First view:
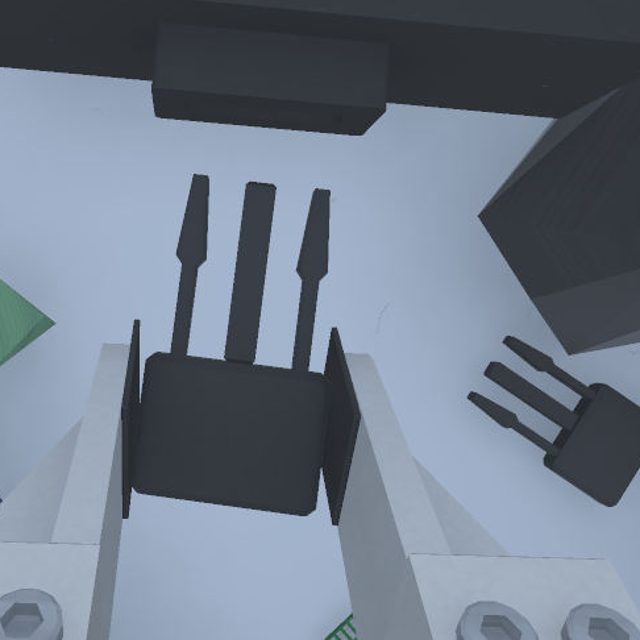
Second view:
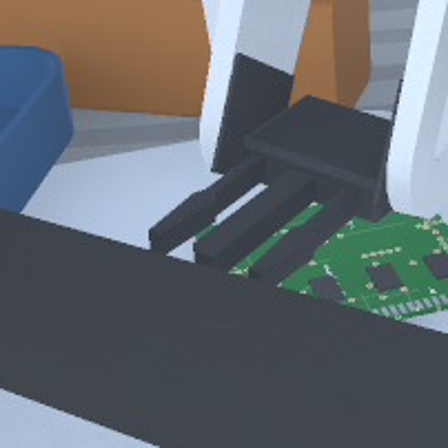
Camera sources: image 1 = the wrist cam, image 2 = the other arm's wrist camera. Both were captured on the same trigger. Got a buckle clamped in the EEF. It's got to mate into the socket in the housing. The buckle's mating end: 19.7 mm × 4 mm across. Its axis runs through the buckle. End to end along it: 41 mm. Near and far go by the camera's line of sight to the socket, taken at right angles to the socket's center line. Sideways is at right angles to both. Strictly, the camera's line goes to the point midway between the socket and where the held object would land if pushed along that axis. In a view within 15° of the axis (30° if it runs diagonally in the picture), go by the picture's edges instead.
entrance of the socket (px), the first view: (264, 113)
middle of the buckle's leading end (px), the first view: (261, 184)
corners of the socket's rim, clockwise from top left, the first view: (186, 101), (345, 115), (337, 125), (186, 111)
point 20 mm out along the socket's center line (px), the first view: (252, 264)
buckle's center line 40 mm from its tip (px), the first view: (222, 492)
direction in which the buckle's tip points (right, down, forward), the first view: [0.13, -0.99, 0.05]
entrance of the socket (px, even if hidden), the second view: (161, 303)
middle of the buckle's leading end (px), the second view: (203, 263)
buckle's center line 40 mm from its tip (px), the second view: (367, 134)
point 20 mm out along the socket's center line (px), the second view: (251, 225)
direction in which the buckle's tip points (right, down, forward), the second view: [-0.55, 0.48, -0.69]
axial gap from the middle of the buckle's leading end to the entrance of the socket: 9.5 mm
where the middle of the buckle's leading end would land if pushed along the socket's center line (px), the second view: (159, 301)
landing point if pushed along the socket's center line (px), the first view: (266, 113)
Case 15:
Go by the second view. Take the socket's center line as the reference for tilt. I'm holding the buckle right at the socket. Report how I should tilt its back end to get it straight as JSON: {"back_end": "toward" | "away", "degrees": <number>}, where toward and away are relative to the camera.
{"back_end": "away", "degrees": 2}
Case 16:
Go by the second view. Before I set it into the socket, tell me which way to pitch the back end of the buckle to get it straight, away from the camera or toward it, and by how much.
Away from the camera by 2°
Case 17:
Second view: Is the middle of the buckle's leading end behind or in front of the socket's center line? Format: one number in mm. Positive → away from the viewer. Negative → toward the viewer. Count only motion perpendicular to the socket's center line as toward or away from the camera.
0.1
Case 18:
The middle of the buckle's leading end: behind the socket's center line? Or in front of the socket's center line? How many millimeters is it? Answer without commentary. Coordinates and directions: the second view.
behind, 0.1 mm
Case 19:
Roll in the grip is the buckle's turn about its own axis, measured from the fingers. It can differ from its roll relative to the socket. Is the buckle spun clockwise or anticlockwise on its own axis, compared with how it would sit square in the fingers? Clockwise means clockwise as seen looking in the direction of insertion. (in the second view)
anticlockwise
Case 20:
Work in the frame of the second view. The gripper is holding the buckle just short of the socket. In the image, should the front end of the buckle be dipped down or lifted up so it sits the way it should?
down
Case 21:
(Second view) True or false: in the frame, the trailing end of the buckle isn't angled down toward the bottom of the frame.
False
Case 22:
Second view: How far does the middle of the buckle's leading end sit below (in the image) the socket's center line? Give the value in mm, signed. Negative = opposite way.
-0.4
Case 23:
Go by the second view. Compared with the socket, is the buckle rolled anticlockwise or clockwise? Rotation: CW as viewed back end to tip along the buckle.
anticlockwise
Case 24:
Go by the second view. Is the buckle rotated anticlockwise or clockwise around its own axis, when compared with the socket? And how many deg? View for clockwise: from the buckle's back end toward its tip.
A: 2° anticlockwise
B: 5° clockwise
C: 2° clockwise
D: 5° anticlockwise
D
